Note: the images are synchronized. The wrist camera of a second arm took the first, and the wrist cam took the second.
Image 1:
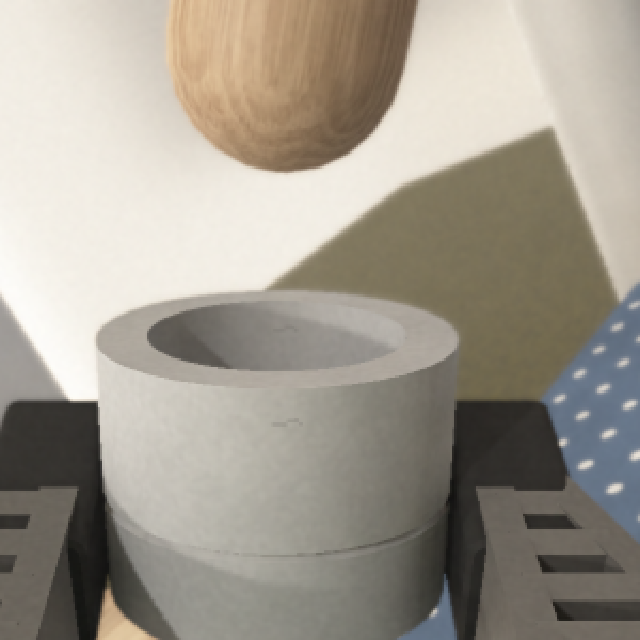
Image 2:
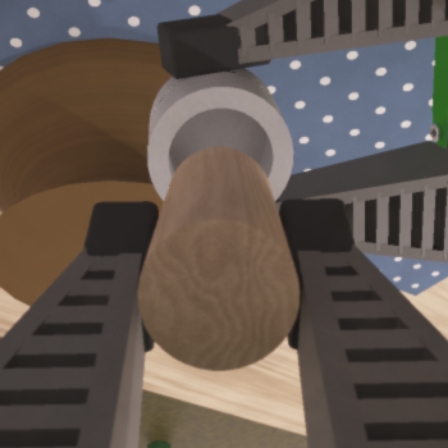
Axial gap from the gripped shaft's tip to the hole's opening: 13 mm
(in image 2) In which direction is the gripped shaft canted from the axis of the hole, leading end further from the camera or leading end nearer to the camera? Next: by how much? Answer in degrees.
Further, 10°
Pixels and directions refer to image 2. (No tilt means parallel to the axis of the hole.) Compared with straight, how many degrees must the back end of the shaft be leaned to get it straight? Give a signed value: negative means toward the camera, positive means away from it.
+10°
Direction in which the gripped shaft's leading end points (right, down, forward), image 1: [-0.17, 0.92, 0.35]
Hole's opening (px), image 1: (276, 332)
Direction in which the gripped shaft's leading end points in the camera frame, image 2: [-0.01, -0.32, 0.95]
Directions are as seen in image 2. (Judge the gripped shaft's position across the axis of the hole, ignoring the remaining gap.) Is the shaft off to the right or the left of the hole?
It's off to the left.
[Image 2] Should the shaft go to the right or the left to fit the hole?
It should go to the right.
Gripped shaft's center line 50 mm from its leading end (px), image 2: (219, 269)
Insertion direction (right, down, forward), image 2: [-0.08, -0.47, 0.88]
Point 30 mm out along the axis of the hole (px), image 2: (232, 218)
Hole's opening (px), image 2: (221, 159)
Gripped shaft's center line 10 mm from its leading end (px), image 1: (287, 39)
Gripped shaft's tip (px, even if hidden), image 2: (219, 188)
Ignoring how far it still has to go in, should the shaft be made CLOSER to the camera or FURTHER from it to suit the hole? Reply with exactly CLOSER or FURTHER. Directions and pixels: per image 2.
CLOSER
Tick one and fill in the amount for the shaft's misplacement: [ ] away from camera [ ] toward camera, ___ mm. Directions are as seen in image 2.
Away from camera, 1 mm
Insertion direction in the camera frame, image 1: [0.00, 0.91, 0.40]
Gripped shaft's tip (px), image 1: (266, 168)
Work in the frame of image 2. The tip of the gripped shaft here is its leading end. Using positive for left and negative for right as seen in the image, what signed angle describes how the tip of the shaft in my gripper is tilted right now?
-2°
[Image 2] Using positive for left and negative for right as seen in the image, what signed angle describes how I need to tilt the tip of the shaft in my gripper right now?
2°
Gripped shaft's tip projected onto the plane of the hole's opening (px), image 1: (266, 328)
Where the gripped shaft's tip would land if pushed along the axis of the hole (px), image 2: (215, 164)
